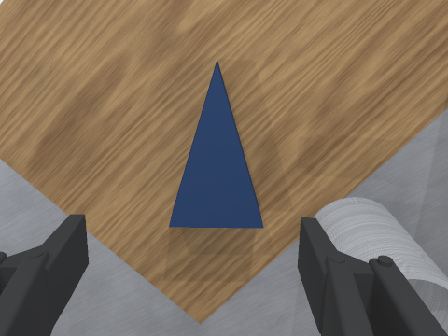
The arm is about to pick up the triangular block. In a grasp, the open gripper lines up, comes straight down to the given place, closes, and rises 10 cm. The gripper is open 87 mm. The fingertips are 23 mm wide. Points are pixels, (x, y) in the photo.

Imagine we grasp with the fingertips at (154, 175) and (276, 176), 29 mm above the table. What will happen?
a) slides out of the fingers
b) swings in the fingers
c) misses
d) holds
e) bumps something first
d
